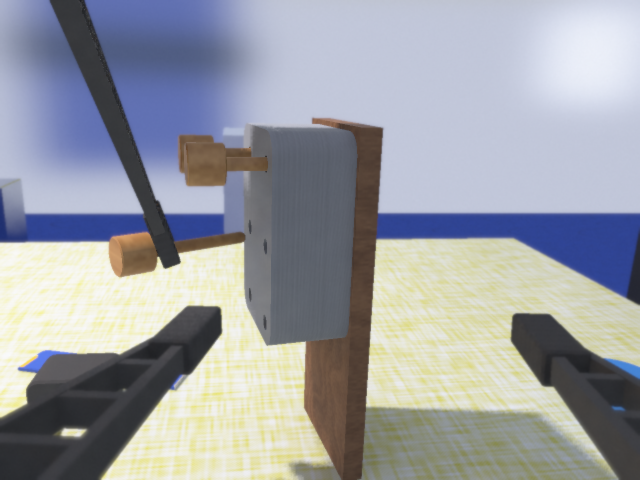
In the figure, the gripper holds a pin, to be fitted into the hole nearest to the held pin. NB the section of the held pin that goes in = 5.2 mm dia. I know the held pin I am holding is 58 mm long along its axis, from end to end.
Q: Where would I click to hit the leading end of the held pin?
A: (244, 236)
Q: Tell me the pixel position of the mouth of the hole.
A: (250, 226)
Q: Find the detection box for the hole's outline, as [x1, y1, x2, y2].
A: [248, 219, 251, 234]
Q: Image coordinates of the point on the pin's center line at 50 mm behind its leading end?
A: (134, 254)
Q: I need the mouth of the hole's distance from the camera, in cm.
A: 25.1 cm
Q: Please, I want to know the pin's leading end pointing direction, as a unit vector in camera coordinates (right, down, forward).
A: [0.78, -0.15, 0.61]
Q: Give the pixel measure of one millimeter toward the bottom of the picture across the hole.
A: 2.2
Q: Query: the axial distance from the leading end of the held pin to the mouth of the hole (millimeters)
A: 2.3 mm
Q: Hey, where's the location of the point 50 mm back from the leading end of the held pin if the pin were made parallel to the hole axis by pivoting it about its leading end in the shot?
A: (126, 242)
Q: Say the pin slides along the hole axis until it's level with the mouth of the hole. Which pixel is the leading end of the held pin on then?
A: (249, 236)
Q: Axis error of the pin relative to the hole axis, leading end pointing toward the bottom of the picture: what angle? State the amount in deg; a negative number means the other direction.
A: -5
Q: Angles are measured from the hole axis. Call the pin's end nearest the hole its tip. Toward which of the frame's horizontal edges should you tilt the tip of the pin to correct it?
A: Toward the bottom edge
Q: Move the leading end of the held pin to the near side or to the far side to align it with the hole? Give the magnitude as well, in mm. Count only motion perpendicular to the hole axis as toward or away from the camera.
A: Can't tell exactly from this view: probably between 9.0 mm to the near side and 1.0 mm to the far side. I'd look again from closer, or from another side.
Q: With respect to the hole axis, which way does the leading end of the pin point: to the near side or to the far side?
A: far side
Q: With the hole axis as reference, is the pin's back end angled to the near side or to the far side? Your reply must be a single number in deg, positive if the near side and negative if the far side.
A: 20
